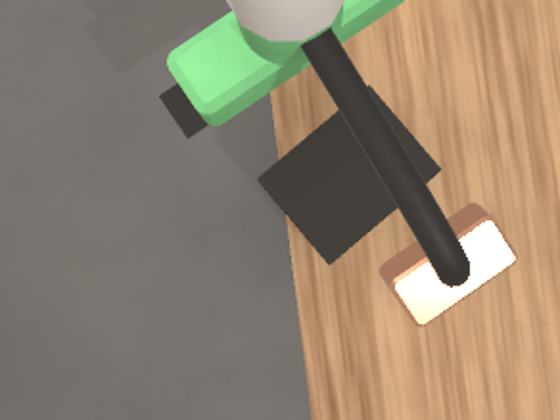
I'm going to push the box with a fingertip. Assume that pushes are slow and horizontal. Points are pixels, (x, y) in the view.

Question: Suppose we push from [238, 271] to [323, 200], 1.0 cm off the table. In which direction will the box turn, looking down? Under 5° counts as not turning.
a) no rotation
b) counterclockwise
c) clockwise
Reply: a
